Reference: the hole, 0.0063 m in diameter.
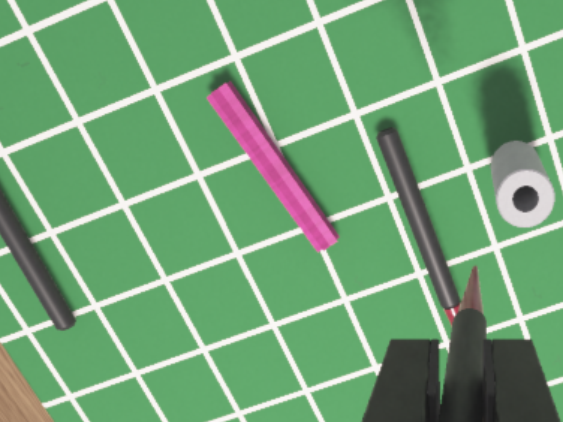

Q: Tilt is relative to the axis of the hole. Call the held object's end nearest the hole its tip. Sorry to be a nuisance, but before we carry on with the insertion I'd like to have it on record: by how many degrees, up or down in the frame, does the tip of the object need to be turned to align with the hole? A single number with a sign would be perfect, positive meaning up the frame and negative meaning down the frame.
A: -2°

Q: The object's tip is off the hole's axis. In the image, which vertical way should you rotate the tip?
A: Down

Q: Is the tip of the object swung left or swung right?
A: It's swung right.

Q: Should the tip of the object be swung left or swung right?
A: It should be swung left.

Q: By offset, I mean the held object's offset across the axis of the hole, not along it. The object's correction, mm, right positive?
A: 12.4 mm

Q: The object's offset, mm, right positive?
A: -12.4 mm

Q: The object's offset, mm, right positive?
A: -12.4 mm

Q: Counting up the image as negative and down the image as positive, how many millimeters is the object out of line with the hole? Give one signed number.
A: +8.3 mm
